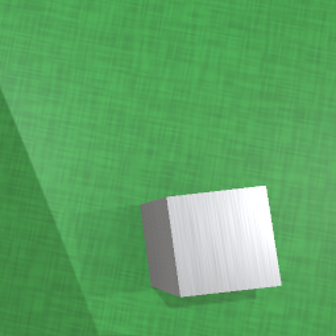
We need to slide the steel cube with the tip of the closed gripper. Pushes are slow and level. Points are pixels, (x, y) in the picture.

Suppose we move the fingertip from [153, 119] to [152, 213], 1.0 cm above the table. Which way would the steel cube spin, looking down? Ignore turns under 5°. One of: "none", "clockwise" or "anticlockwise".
anticlockwise
